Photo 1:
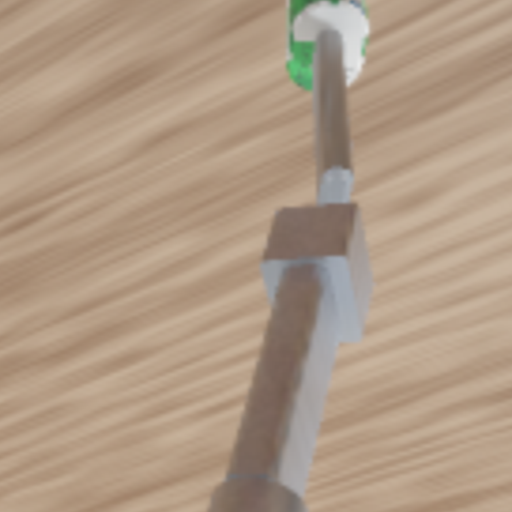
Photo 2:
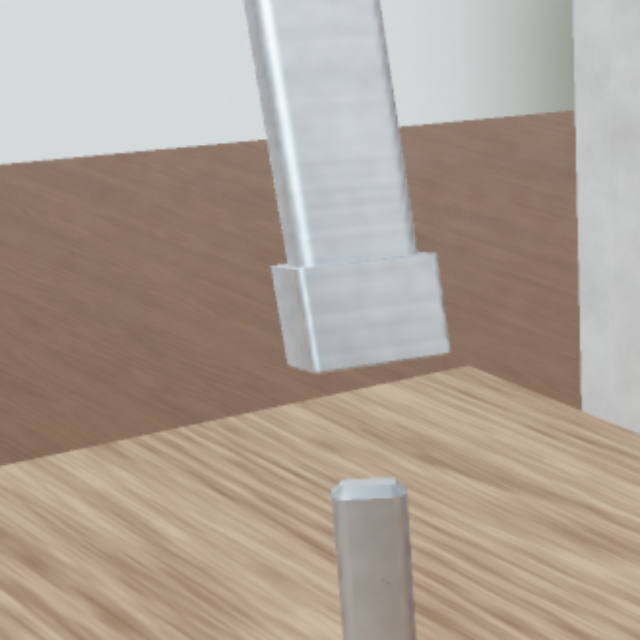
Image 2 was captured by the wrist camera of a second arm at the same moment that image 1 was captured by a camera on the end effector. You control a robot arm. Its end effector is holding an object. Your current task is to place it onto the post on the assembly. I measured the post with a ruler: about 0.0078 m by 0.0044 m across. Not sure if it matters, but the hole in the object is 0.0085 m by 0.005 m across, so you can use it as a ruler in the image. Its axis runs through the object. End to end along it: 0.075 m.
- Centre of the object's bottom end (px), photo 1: (325, 247)
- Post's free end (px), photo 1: (335, 197)
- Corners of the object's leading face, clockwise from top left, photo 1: (274, 207), (359, 199), (375, 286), (294, 291)
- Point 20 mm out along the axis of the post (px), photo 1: (340, 286)
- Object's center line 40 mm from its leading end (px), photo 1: (268, 475)
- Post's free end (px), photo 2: (368, 482)
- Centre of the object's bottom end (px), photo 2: (369, 360)
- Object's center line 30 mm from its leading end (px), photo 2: (323, 69)
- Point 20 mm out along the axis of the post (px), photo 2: (355, 302)
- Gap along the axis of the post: 13 mm
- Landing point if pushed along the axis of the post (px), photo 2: (378, 475)
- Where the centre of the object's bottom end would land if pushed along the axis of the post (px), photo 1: (322, 190)
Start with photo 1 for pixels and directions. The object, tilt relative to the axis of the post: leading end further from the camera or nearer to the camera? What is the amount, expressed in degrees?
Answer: Nearer, 3°
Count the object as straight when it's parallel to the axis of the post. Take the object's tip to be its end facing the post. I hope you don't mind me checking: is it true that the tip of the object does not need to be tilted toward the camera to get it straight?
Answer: Yes
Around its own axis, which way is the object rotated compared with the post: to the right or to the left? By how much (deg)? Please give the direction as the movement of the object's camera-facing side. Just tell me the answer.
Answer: Left, 18°
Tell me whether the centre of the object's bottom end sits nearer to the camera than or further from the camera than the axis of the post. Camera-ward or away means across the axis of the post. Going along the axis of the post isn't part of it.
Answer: Nearer
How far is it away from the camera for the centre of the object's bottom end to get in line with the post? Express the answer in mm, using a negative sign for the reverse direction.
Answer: +1
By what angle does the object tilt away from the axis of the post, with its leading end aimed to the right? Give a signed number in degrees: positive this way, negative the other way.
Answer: +11
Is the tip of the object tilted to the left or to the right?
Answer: The tip is tilted to the right.
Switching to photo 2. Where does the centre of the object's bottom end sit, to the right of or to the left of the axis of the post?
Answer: Right
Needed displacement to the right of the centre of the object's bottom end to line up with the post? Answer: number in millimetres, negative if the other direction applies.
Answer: -1
